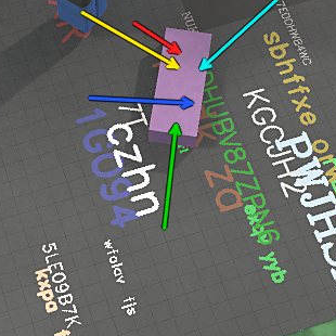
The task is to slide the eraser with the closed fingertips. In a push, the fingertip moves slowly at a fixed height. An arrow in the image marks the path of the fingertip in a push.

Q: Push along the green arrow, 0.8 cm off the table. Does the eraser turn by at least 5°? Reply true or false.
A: false

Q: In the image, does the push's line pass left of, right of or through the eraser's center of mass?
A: Through it

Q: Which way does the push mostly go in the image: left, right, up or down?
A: up

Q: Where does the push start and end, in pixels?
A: From (164, 228) to (176, 125)
